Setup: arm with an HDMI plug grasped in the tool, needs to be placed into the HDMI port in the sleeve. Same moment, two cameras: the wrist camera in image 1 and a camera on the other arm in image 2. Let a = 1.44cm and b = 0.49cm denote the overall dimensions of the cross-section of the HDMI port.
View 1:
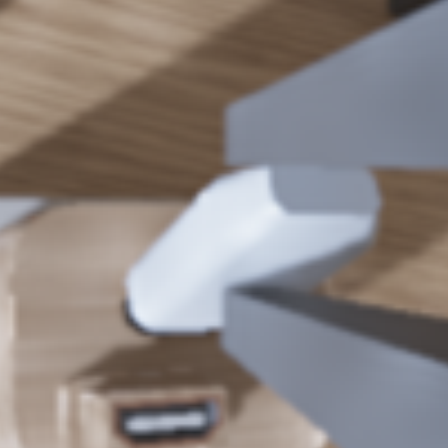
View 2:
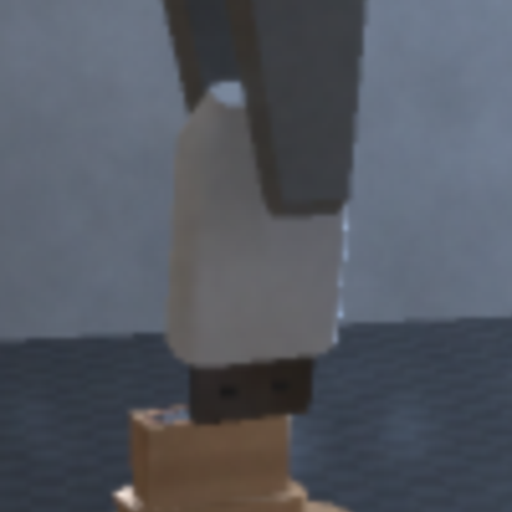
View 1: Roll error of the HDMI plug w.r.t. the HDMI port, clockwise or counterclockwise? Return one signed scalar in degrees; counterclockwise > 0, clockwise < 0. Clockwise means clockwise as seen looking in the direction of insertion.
-1
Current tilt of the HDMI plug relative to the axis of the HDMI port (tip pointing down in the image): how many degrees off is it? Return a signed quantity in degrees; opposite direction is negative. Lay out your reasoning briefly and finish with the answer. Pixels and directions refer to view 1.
Tip at (172, 319)
30 mm back along its center line: (276, 230)
If it were straight, that would be at (284, 315)
The difference has a component of 85.5 px up in the image
At about 9.18 px/mm, that's 85.5 / 9.18 = 9.3 mm
Its tail end leans asin(9.3 / 30) = 18° that way, so its tip points down in the image
=> 18
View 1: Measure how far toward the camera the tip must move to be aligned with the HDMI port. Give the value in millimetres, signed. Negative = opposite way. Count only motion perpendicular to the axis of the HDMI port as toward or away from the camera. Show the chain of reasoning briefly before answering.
View 1: tip at (172, 319), HDMI port at (168, 422)
View 2: tip at (246, 410), HDMI port at (208, 412)
Let g be the gap along the axis, d the offset away from view 1's camera, and s the offset downward in view 1
s ≈ -13.7 mm
In view 1 it looks -1.8 mm out along the axis: 0.4 g + 0.91 d + 0.1 s = -1.8
In view 2 it looks 0.0 mm out along the axis: 0.97 g - 0.04 d + 0.23 s = 0.0
Solving: g = 3.2 mm, d = -1.9 mm
=> -1.9
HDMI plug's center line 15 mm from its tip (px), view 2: (254, 296)
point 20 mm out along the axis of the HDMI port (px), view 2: (203, 249)
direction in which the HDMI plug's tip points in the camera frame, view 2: [-0.06, 0.89, 0.45]
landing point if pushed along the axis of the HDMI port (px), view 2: (247, 438)
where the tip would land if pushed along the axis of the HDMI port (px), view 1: (162, 319)
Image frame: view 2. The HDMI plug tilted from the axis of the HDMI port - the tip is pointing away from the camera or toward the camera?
away
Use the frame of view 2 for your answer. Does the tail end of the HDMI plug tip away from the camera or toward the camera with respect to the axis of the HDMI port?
toward
